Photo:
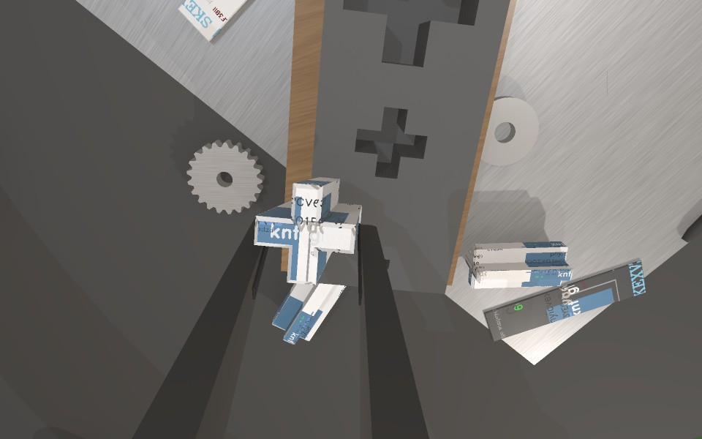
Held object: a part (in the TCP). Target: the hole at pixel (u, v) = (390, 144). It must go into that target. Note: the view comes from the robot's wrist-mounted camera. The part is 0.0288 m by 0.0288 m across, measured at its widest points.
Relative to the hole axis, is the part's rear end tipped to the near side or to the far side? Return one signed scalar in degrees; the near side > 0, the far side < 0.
15
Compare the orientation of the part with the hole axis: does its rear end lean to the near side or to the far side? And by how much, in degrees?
near side, 15 deg
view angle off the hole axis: 13 deg
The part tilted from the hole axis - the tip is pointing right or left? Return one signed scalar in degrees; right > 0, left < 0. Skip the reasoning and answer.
2
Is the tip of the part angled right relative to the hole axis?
yes
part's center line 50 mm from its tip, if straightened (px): (321, 268)
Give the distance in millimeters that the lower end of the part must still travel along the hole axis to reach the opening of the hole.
Can't tell exactly when looking along the axis: about 0 to 20 mm. A look from the side would settle it.
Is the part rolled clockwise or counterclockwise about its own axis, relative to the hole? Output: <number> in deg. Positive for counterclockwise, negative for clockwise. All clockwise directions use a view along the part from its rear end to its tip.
2
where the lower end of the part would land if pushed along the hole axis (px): (328, 201)
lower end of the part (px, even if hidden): (327, 211)
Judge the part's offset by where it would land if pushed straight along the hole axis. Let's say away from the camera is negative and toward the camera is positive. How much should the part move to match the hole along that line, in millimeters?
+22.7 mm
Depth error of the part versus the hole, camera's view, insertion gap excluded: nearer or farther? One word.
farther
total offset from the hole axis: 37.8 mm
